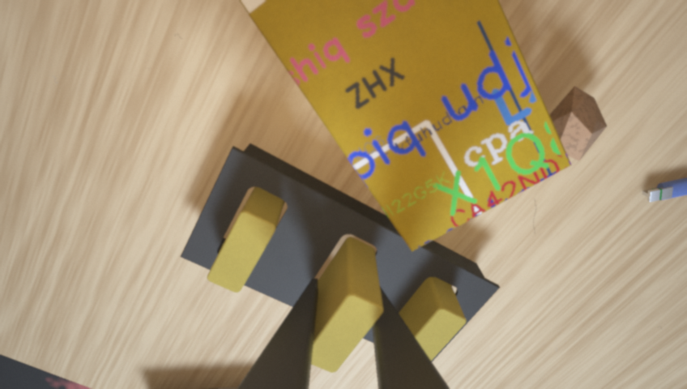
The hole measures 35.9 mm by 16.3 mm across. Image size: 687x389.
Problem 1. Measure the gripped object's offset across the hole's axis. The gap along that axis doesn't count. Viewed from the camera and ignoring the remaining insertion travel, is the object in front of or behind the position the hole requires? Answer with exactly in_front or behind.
in_front
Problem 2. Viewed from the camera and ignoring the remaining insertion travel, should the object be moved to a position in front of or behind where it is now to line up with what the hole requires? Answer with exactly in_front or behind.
behind
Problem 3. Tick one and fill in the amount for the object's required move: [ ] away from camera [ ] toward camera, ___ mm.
Away from camera, 0.9 mm
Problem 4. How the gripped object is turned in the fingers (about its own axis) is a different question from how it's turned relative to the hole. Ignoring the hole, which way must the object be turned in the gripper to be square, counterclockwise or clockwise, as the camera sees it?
It must be turned counterclockwise in the gripper.
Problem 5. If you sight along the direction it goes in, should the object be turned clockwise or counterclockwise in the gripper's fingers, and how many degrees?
Counterclockwise, 30 degrees
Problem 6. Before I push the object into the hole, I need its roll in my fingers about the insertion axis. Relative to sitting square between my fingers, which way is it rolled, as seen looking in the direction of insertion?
Clockwise
